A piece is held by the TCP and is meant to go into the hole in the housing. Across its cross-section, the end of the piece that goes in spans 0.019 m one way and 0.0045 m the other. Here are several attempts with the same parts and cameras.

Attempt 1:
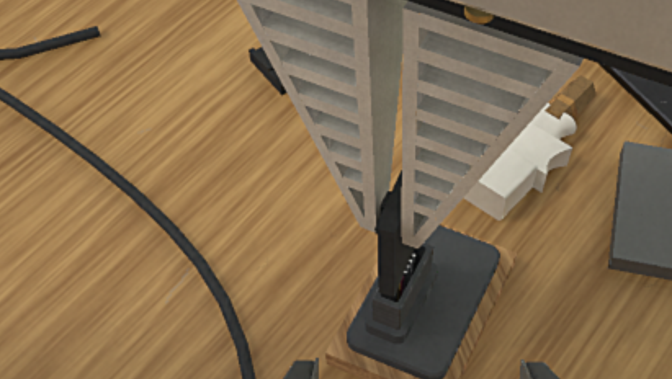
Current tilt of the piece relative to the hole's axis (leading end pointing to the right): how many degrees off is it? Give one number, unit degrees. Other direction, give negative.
2
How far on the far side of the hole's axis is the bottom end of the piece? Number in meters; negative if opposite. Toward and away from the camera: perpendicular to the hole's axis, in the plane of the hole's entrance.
-0.0027
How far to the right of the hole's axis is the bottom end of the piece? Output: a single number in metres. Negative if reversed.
-0.0017
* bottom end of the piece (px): (397, 268)

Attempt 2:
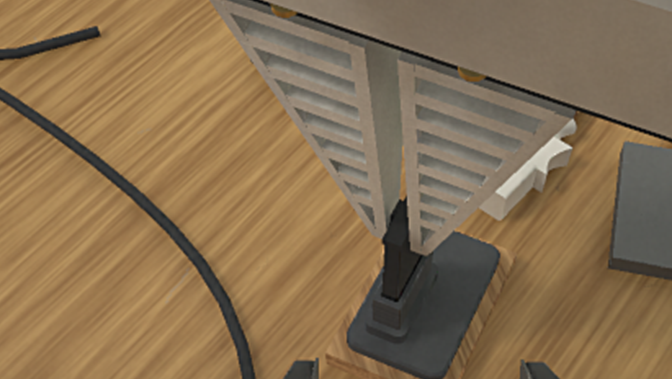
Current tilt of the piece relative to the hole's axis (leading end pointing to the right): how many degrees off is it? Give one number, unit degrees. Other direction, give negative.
0
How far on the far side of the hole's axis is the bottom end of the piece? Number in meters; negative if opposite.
0.0000
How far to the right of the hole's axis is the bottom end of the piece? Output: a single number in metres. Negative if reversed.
0.0000
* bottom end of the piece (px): (403, 269)

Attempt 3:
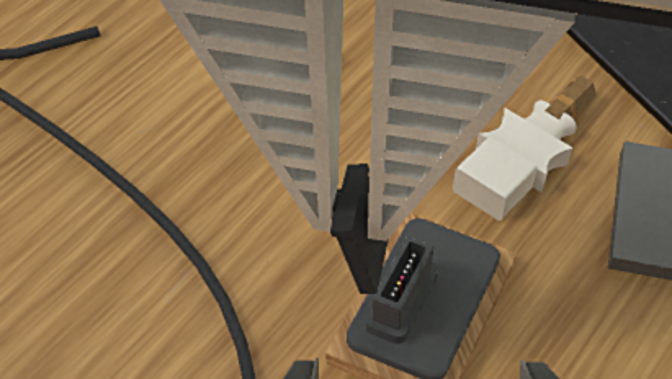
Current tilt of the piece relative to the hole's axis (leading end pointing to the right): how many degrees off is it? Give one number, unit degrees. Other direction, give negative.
15
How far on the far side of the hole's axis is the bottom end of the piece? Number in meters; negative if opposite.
-0.0078
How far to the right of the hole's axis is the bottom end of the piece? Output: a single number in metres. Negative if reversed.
-0.0075
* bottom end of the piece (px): (375, 264)

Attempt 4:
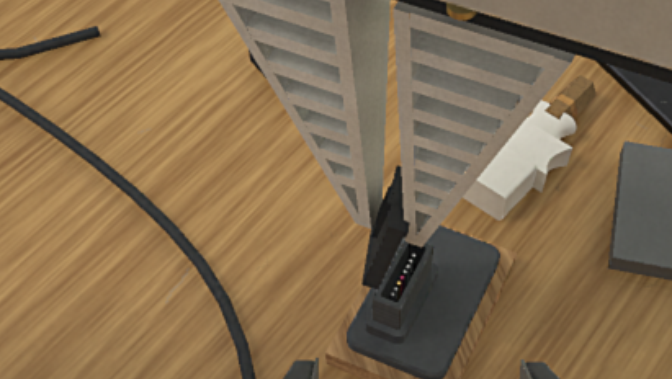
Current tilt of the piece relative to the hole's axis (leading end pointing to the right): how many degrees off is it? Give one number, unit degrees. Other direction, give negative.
-15
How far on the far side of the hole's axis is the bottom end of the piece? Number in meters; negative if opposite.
-0.0008
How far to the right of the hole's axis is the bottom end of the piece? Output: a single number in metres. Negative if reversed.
-0.0080
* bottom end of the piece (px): (374, 259)

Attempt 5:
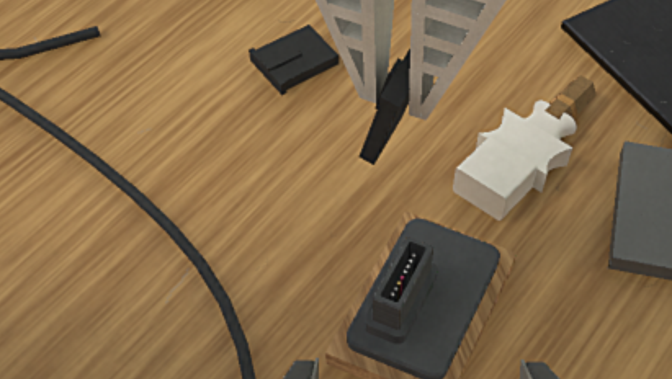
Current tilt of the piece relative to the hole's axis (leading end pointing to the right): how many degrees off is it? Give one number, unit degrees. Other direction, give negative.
-13
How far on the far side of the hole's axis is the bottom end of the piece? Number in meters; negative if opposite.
0.0240
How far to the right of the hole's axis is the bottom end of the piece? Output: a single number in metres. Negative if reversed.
-0.0077
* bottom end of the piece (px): (381, 136)

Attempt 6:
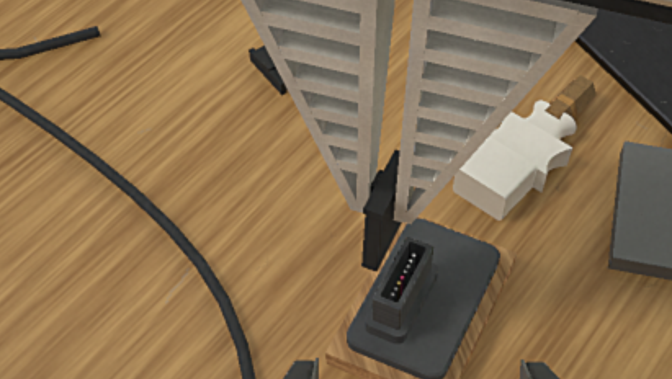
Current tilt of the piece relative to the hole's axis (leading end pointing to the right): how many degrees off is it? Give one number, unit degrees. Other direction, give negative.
-2
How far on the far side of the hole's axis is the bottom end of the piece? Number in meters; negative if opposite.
0.0044
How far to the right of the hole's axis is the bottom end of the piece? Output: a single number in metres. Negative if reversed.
-0.0060
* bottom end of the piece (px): (382, 243)

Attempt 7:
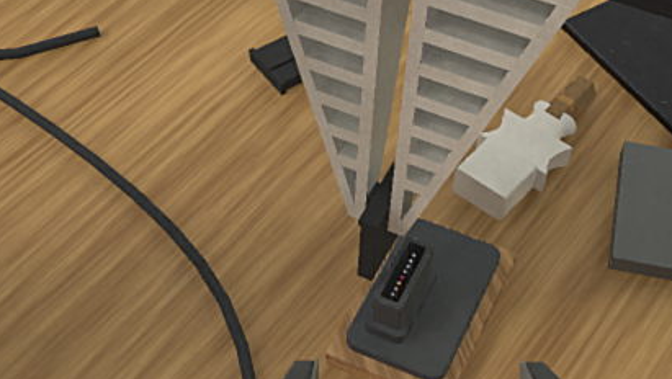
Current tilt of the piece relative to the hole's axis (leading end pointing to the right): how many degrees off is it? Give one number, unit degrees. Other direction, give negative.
-2
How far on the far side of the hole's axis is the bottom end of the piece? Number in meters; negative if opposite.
0.0045
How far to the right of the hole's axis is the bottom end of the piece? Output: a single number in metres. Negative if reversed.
-0.0068
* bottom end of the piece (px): (379, 252)

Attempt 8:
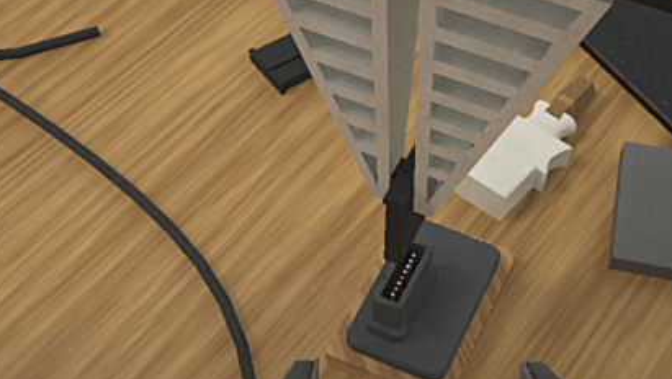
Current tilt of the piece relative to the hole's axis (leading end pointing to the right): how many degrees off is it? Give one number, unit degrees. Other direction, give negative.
0
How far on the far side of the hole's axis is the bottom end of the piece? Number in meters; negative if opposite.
0.0000
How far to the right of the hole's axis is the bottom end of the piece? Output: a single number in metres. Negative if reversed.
0.0000
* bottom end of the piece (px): (406, 234)
